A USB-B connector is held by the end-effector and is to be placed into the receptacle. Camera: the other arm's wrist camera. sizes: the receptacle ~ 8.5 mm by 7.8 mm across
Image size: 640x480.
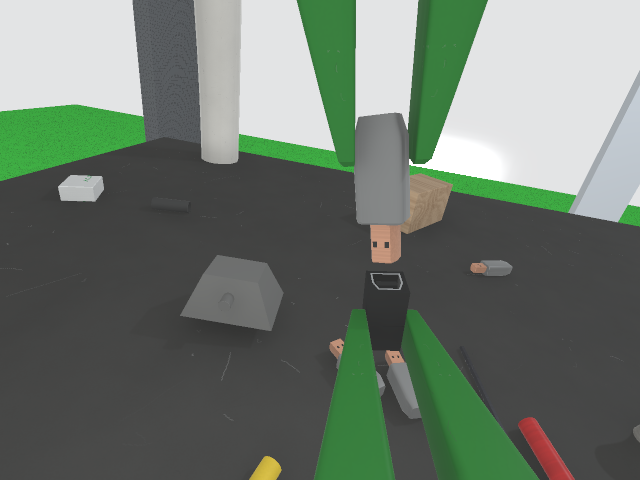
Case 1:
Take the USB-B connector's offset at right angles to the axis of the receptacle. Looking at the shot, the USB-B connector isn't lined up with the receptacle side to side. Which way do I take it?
Right
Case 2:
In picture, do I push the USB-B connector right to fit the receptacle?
Yes
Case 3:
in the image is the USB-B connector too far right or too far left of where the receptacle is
too far left
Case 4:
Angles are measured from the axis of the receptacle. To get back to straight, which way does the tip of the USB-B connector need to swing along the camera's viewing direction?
Away from the camera
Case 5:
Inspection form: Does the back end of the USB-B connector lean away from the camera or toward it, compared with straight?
The back end leans 11.2° away from the camera.
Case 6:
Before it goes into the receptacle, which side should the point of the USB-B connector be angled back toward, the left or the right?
It should be angled back toward the left.
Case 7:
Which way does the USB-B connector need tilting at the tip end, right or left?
Left
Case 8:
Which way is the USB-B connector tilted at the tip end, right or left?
Right
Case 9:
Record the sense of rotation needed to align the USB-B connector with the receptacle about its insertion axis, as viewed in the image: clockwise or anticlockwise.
anticlockwise
